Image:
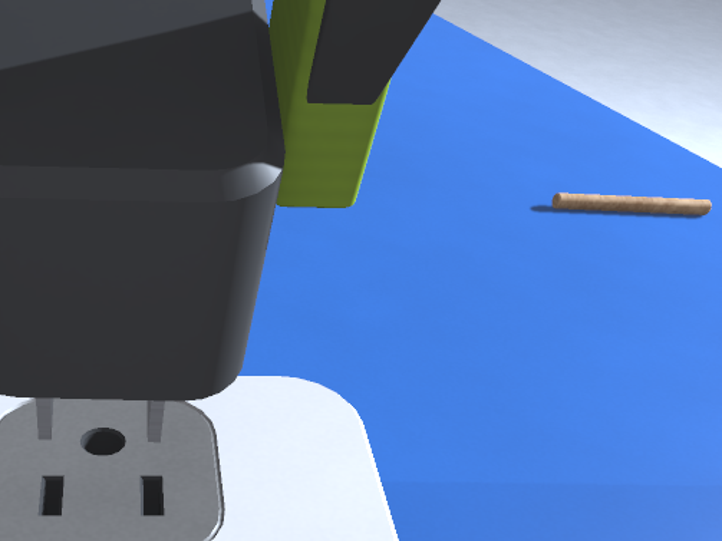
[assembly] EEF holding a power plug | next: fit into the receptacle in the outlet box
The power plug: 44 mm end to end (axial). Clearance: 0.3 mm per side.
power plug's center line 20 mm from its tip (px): (103, 262)
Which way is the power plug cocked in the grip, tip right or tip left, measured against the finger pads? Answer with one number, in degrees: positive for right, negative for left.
0.0
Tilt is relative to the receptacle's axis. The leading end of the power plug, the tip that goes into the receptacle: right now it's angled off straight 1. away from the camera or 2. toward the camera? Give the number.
1
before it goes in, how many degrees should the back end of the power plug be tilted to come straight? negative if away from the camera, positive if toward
-14.5°
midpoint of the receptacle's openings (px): (102, 469)
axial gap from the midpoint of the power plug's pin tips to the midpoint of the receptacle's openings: 12.8 mm
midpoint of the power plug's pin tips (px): (100, 388)
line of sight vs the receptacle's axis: 50.1°
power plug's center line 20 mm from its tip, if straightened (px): (97, 234)
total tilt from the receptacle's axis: 14.6°
